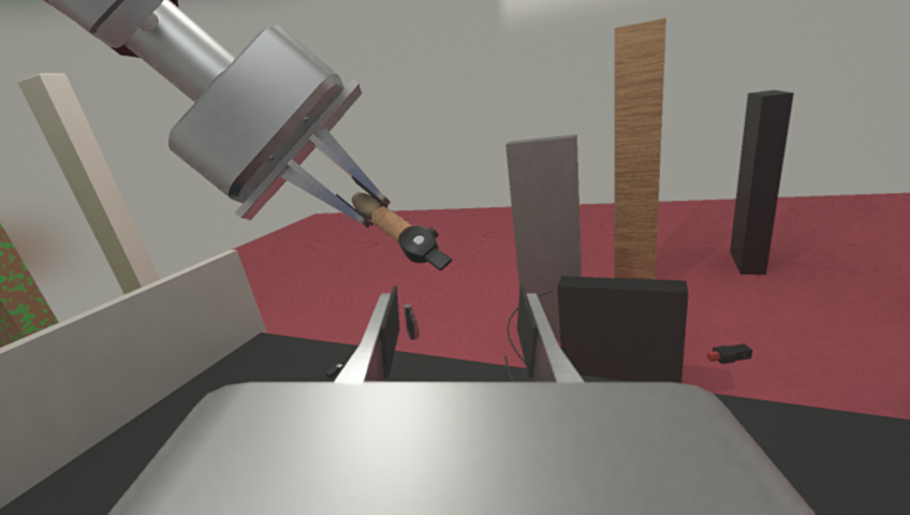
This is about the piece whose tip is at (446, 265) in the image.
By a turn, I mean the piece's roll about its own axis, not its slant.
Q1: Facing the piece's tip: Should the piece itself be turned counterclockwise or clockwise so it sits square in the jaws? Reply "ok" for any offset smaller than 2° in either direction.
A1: Counterclockwise
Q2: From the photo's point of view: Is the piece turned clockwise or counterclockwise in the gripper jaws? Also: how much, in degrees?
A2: Clockwise, 14°
